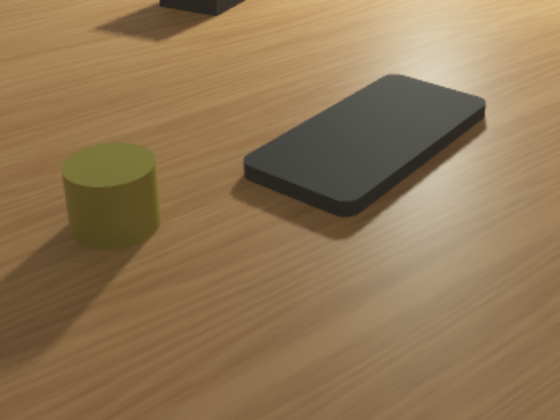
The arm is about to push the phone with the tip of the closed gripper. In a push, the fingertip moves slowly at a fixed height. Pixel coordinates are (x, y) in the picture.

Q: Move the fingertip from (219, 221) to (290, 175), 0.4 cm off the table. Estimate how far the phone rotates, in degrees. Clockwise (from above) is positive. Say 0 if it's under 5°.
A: 0
